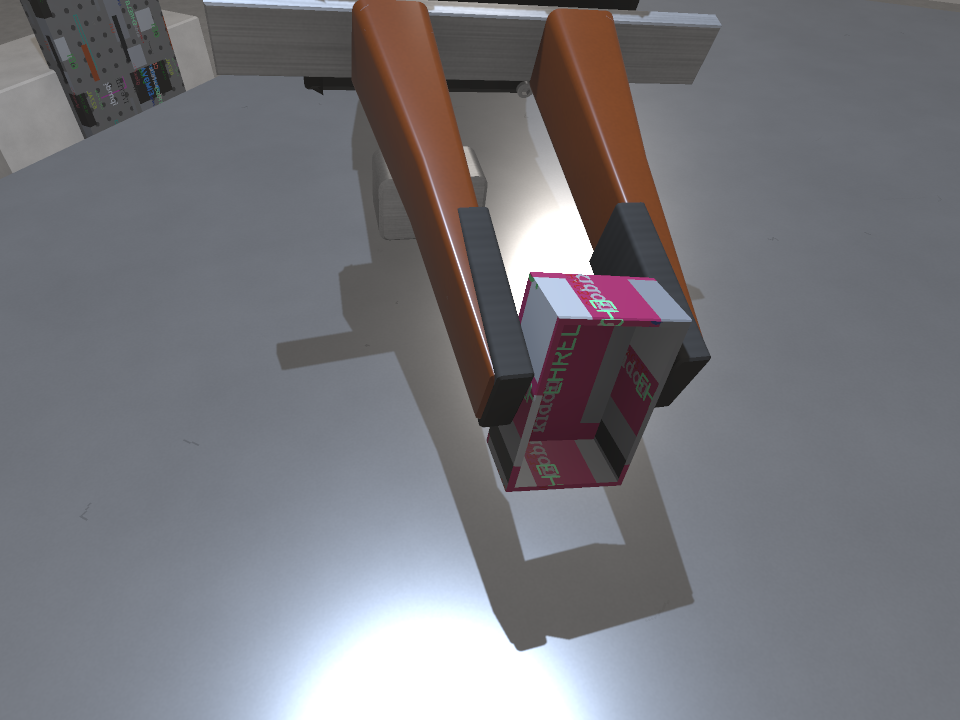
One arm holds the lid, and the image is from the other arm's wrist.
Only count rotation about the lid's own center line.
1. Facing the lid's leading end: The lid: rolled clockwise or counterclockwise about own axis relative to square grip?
Clockwise
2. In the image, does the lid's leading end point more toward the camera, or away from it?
Toward
